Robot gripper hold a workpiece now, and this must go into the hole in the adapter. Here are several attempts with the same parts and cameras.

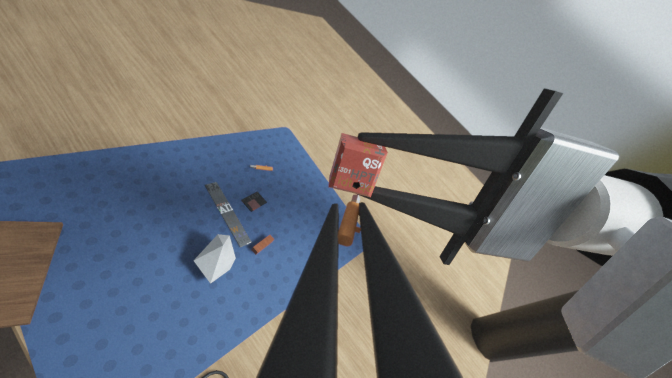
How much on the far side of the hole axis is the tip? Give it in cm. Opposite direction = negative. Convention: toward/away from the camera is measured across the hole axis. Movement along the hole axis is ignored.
0.24
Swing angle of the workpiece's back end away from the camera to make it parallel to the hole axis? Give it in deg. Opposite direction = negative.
5
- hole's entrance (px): (356, 185)
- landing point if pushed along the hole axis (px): (355, 189)
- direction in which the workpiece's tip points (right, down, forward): [0.19, -0.43, 0.88]

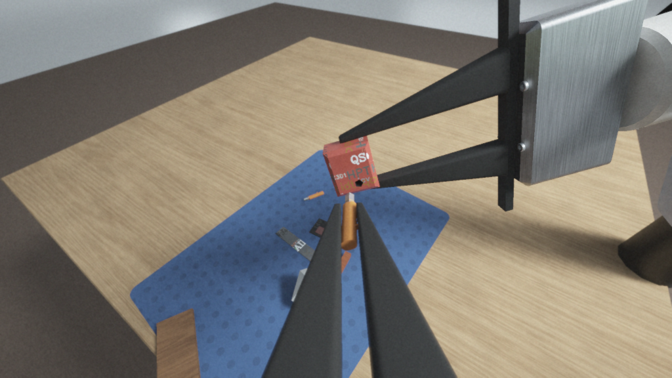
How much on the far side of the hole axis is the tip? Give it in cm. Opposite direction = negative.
0.12
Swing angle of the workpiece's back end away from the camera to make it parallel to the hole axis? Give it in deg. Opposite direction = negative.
-1
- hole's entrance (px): (358, 183)
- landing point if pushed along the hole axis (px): (349, 185)
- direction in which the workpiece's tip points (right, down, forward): [0.06, -0.51, 0.86]

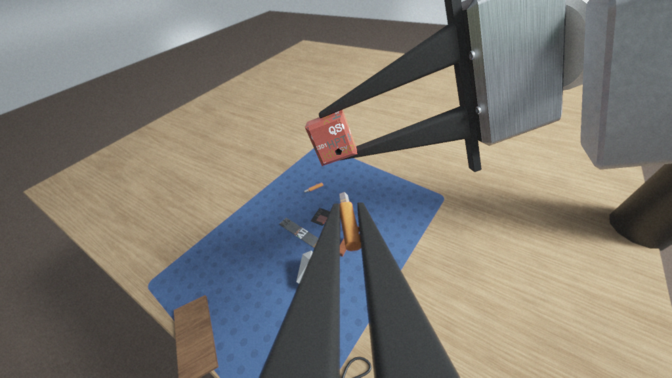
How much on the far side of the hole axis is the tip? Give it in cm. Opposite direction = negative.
0.90
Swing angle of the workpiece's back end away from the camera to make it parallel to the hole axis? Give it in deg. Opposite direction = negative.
-3
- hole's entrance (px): (338, 151)
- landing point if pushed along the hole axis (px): (342, 164)
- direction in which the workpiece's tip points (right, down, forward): [-0.09, -0.53, 0.85]

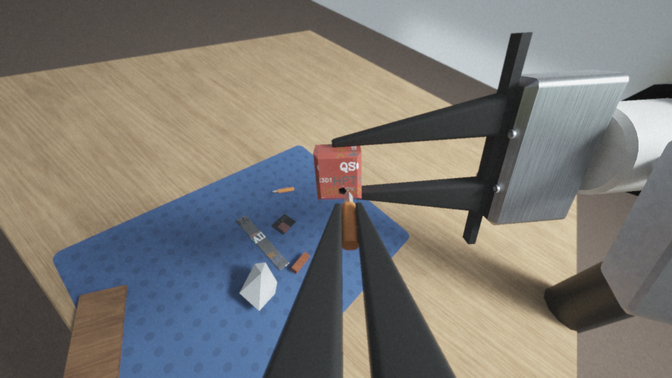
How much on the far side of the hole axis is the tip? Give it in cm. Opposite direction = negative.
-0.10
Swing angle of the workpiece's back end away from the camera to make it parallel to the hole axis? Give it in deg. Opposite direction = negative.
-2
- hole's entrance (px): (342, 191)
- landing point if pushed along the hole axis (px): (347, 189)
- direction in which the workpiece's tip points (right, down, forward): [0.01, -0.51, 0.86]

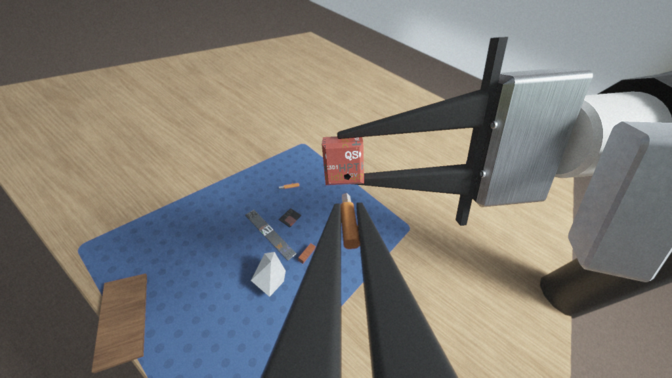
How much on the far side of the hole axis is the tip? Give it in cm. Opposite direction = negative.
-0.36
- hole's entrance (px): (347, 176)
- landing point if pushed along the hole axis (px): (344, 171)
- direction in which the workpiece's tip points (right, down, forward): [-0.04, -0.49, 0.87]

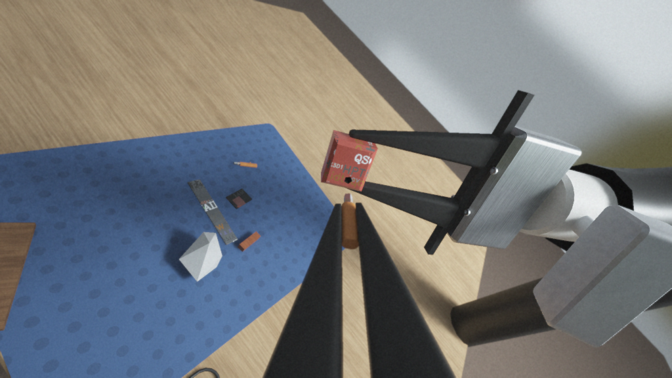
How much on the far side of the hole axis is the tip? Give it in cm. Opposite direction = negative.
0.07
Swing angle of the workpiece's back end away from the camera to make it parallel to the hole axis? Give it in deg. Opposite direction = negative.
2
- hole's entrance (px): (348, 180)
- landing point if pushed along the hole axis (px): (345, 181)
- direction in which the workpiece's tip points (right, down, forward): [0.01, -0.49, 0.87]

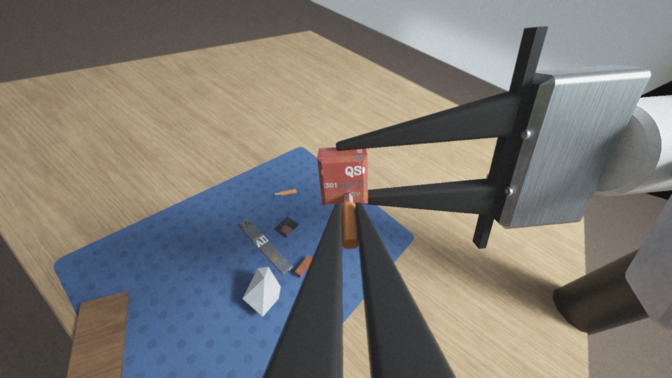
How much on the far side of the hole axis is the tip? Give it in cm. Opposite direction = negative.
0.00
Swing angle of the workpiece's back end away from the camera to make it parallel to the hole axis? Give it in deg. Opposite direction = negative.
0
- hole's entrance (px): (347, 196)
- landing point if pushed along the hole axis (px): (347, 196)
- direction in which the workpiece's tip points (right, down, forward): [0.01, -0.49, 0.87]

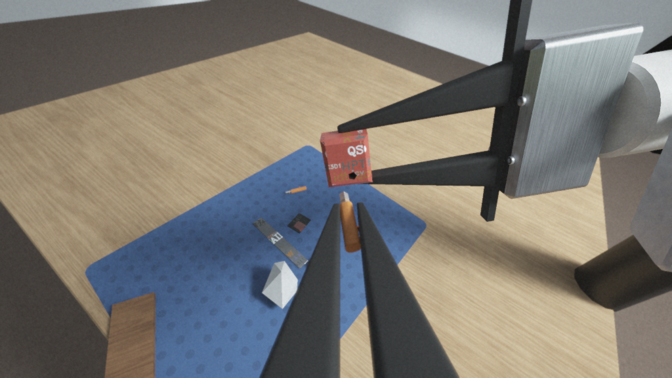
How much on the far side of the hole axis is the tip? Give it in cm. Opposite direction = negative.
0.53
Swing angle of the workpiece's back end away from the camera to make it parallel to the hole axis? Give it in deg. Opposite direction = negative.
-5
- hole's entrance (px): (352, 175)
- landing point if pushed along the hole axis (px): (343, 184)
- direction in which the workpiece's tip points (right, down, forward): [-0.08, -0.56, 0.83]
